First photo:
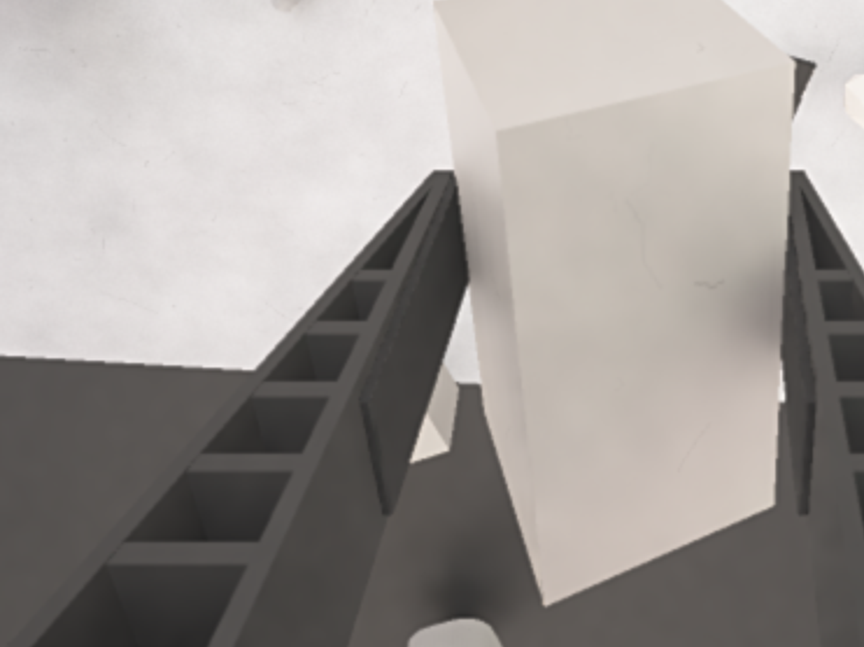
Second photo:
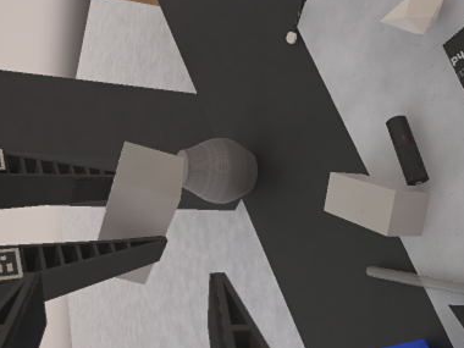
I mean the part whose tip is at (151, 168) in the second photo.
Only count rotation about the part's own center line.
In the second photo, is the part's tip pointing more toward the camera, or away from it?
toward
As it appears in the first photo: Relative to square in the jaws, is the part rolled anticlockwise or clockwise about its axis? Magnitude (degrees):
anticlockwise, 25°
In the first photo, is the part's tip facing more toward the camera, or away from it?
away
